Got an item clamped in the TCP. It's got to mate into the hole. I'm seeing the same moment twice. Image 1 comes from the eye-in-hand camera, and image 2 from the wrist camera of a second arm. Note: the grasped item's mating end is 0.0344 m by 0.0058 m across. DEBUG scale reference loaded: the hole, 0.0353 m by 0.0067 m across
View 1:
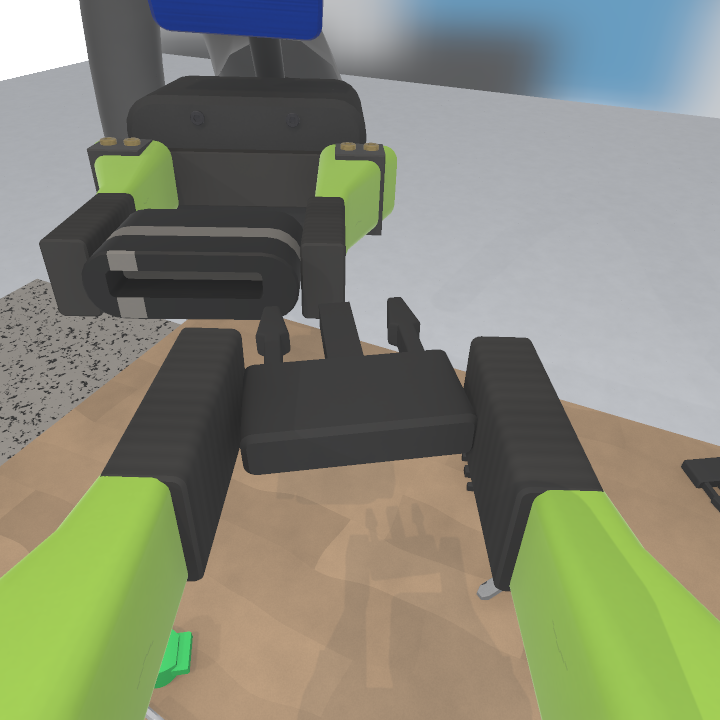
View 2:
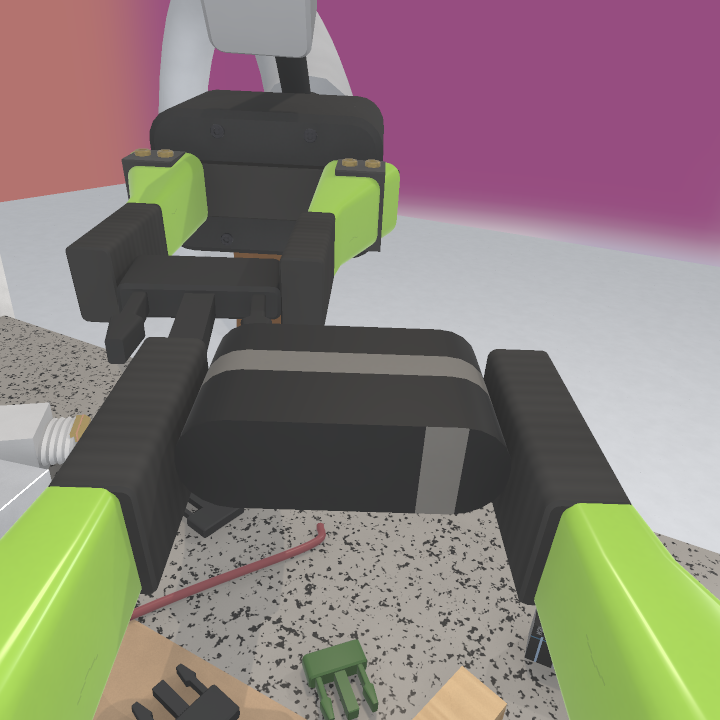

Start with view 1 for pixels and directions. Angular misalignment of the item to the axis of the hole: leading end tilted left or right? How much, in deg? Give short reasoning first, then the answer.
Leading end at [334, 313]
30 mm back along its center line: [351, 394]
If it were straight, that would be at [332, 392]
The difference has a component of 18.2 px right
At about 5.45 px/mm, that's 18.2 / 5.45 = 3.3 mm
Its back end leans asin(3.3 / 30) = 6° that way, so its leading end points left
Answer: Left, 6 deg
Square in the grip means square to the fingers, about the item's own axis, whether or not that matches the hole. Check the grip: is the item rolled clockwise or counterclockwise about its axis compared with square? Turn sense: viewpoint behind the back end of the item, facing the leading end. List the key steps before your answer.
Across its leading end, its midline runs from [264, 318] to [401, 307]
Square in the fingers, that would run from [264, 316] to [401, 310]
So it's rolled about 2° counterclockwise
Answer: Counterclockwise
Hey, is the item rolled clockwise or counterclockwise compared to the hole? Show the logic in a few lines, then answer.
Across its leading end, its midline runs from [264, 318] to [401, 307]
Matched to the hole, that would run from [264, 316] to [401, 310]
So it's rolled about 2° counterclockwise
Answer: Counterclockwise
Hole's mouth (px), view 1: [185, 285]
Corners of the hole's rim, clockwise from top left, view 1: [104, 270], [261, 272], [263, 299], [110, 297]
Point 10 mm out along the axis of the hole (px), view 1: [174, 305]
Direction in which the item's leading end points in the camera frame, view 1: [-0.13, -0.56, 0.82]
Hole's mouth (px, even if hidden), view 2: [353, 361]
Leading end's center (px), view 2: [185, 352]
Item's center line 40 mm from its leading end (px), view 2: [208, 276]
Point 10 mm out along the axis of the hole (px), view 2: [353, 335]
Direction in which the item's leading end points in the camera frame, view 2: [0.11, 0.51, -0.85]
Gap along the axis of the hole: 6.6 mm
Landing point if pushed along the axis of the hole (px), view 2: [177, 369]
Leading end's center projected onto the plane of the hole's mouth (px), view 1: [334, 299]
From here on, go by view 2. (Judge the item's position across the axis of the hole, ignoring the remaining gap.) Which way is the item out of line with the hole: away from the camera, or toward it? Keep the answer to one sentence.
It is out of line away from the camera.
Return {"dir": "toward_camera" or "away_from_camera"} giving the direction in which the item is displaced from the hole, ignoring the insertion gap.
{"dir": "away_from_camera"}
